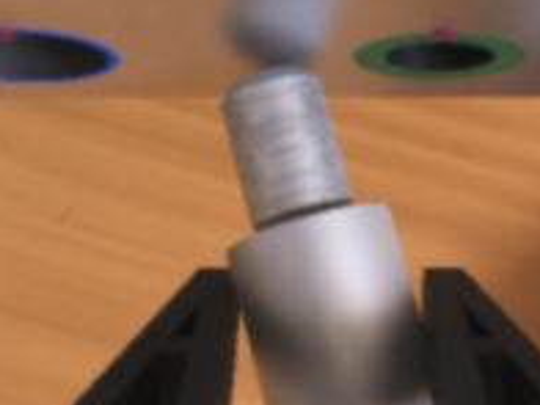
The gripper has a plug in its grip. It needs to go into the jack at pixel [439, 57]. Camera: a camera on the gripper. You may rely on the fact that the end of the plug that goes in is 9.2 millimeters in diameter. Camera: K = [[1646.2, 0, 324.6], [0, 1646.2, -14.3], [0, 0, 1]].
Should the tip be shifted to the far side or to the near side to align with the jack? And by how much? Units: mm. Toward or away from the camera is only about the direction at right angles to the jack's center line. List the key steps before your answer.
Tip at [265, 78], jack at [439, 57]
Gap along the axis ≈ 1.0 mm
Pushed straight in, it lands at [265, 67]
Its miss has a component of 9.8 px to the far side
Scale that way ≈ 3.06 px/mm
Offset = 9.8 / 3.06 = 3.2 mm
Answer: 3.2 mm to the near side
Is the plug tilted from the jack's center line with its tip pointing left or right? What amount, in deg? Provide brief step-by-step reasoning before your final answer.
Tip at [265, 78]
20 mm back along its center line: [325, 298]
If it were straight, that would be at [263, 306]
The difference has a component of 62.5 px right
At about 11.75 px/mm, that's 62.5 / 11.75 = 5.3 mm
Its rear end leans asin(5.3 / 20) = 15° that way, so its tip points left
Answer: 15° left
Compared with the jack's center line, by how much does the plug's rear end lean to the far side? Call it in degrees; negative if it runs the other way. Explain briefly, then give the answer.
If it were straight, the plug would be seen about 75° from end-on
It's seen about 76° from end-on
Its rear end leans 76 - 75 = 1° to the far side, so its tip points to the near side
Answer: 1
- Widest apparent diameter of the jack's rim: 112 px
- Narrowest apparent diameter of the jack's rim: 30 px
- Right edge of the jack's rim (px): [495, 56]
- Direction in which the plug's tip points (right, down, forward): [-0.27, -0.92, 0.28]
